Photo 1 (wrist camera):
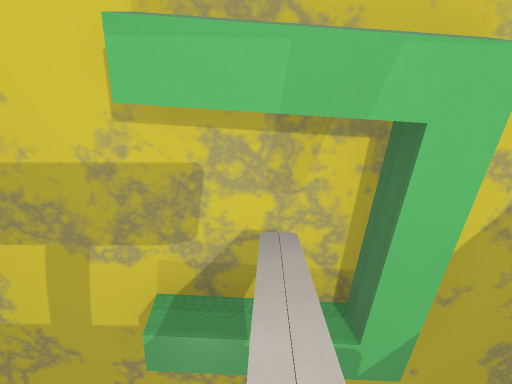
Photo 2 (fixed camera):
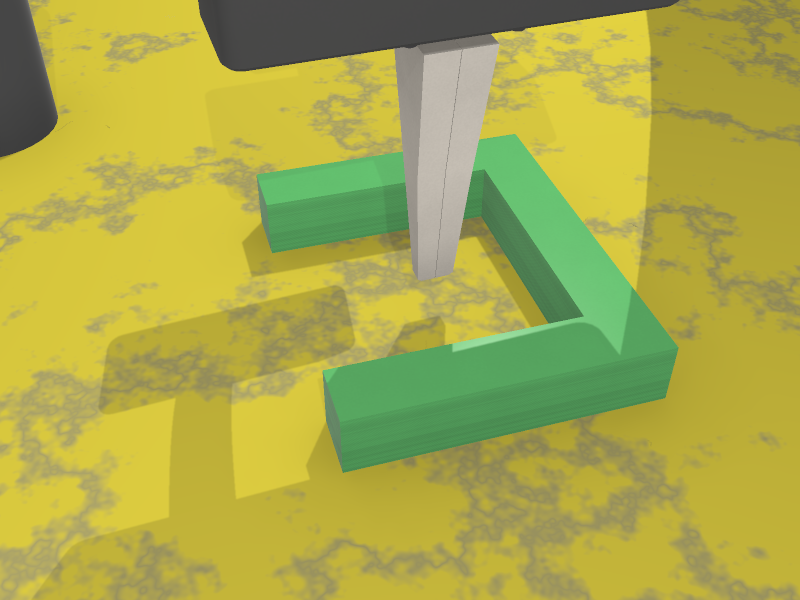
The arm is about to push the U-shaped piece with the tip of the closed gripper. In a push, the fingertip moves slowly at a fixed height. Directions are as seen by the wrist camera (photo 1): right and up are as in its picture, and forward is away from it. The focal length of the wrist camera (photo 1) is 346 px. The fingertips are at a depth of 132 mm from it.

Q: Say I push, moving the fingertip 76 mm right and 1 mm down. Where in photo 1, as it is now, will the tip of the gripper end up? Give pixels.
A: (475, 239)

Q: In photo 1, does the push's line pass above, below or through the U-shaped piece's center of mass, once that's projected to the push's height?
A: Through it

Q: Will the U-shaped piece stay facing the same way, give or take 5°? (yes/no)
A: yes
